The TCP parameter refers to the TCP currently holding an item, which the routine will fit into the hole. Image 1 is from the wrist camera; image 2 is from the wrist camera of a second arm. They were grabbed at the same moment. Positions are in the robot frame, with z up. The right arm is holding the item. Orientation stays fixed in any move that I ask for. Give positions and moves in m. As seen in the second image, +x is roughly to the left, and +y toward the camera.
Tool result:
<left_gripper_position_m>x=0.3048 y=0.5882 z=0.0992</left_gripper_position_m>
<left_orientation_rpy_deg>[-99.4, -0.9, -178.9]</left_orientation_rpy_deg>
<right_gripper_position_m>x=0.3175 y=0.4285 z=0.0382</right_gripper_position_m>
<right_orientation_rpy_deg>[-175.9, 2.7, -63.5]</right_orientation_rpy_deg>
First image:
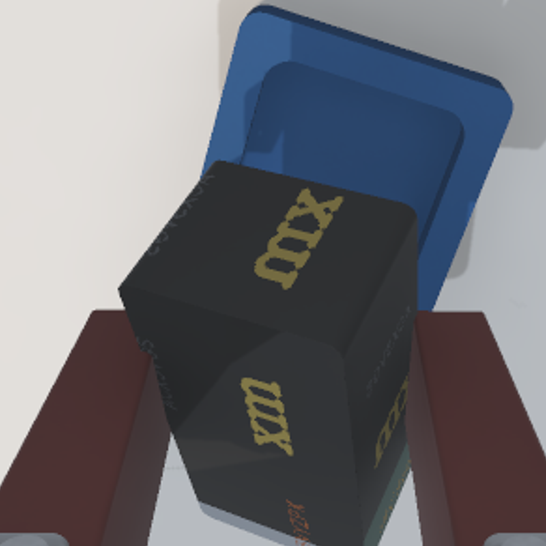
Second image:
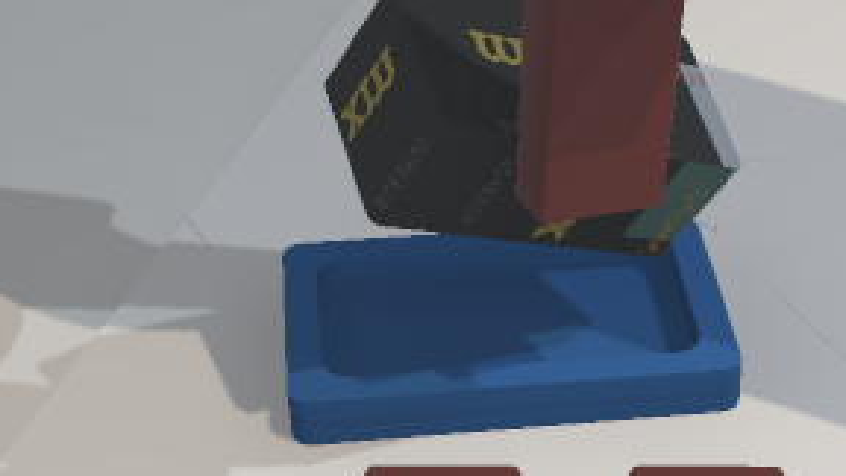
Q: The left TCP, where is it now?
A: x=0.3048 y=0.5882 z=0.0992

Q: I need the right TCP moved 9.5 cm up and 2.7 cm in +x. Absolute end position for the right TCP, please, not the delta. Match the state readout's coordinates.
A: x=0.3445 y=0.4285 z=0.1332
